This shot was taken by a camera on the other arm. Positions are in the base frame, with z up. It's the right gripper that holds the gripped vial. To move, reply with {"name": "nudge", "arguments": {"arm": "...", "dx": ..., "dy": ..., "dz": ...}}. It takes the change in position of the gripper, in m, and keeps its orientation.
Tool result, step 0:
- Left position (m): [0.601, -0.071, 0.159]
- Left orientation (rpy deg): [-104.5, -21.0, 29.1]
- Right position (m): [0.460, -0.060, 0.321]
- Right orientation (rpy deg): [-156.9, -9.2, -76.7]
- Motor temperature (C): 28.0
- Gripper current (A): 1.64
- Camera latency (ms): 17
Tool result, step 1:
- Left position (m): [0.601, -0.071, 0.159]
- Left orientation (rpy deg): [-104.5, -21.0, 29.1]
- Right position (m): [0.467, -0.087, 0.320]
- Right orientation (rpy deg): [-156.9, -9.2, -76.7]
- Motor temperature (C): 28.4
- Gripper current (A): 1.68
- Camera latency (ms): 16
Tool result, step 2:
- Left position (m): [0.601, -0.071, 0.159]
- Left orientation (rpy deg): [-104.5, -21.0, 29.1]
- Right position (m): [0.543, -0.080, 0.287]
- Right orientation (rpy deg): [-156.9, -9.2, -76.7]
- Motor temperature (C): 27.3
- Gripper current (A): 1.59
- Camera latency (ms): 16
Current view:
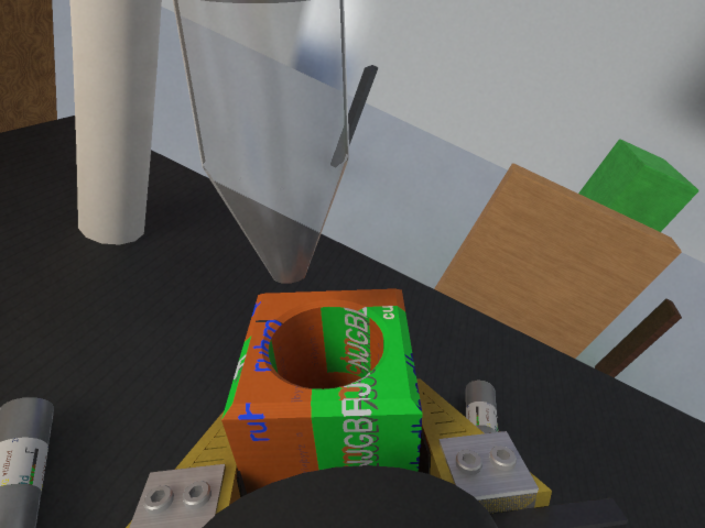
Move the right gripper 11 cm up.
{"name": "nudge", "arguments": {"arm": "right", "dx": 0.000, "dy": 0.000, "dz": 0.110}}
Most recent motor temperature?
27.3 C
